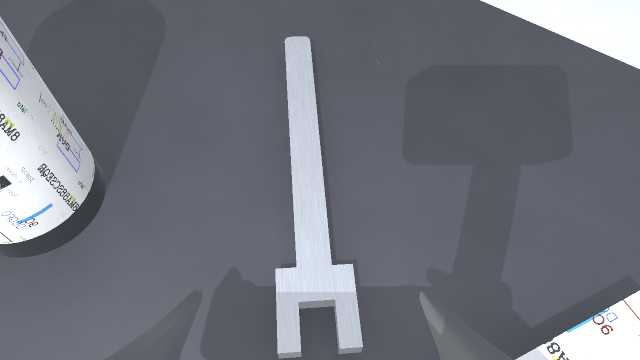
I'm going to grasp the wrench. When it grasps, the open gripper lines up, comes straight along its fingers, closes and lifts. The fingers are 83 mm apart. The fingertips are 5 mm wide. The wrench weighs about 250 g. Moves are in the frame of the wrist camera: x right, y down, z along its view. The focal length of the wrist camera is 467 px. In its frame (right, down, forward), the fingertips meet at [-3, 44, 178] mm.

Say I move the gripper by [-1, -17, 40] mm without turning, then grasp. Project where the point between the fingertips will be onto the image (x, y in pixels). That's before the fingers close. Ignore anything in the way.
[311, 237]

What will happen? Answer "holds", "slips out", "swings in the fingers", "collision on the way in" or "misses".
holds

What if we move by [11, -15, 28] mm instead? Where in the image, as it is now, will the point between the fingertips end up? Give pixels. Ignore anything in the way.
[336, 244]

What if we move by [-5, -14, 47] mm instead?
[301, 242]

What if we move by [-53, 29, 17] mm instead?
[184, 354]

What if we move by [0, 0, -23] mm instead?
[310, 312]

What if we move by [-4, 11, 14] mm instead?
[302, 312]

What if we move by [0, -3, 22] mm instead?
[312, 275]

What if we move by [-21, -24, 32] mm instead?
[267, 223]
